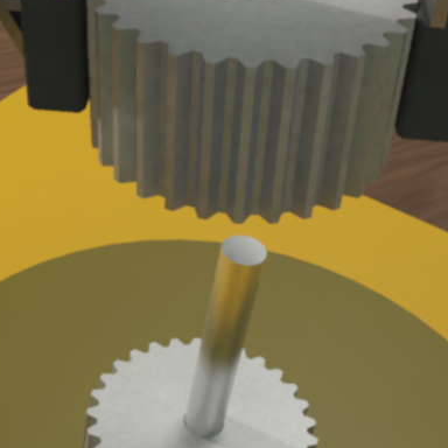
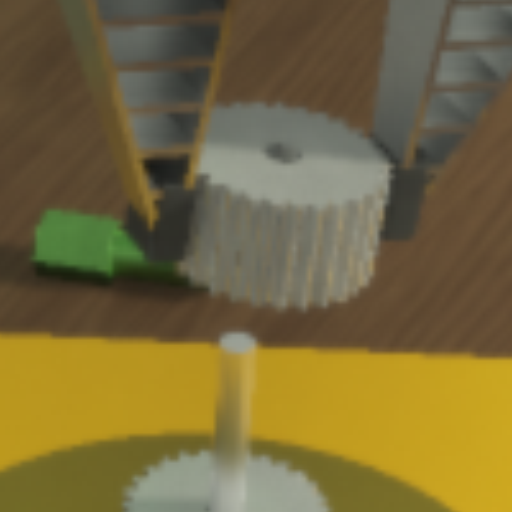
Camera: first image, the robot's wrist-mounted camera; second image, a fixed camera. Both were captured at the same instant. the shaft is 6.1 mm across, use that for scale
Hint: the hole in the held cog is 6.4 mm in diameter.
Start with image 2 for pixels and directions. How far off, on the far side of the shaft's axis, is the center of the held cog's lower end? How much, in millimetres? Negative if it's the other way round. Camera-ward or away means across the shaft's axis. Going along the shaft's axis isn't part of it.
1.1
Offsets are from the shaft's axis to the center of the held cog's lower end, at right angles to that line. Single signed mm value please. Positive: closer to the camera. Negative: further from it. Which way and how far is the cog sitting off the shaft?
-1.1
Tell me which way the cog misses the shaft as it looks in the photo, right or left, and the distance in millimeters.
Right, 3.6 millimeters
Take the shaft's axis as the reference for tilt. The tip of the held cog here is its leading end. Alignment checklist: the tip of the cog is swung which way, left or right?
left
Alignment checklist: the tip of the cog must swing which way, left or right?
right
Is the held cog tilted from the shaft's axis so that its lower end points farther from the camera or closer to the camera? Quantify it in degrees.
closer, 3 degrees
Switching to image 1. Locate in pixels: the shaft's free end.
(244, 250)
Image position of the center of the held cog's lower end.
(240, 132)
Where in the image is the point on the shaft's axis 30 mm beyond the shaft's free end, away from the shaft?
(290, 50)
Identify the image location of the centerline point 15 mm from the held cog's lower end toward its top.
(249, 18)
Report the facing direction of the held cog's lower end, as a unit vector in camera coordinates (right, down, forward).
[-0.06, 0.76, 0.65]
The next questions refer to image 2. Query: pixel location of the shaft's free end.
(237, 342)
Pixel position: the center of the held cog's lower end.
(265, 252)
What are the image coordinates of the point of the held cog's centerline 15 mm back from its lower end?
(279, 174)
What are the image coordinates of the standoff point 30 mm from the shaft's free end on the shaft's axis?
(248, 191)
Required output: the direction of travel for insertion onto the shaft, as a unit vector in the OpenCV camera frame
[-0.08, 0.87, 0.48]
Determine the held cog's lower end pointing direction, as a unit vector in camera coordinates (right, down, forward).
[-0.17, 0.89, 0.43]
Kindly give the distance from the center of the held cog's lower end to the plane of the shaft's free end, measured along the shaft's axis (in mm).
17.7 mm
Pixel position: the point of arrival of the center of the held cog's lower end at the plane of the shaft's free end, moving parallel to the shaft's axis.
(258, 340)
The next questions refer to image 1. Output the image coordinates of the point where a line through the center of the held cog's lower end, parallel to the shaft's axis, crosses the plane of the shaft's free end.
(217, 242)
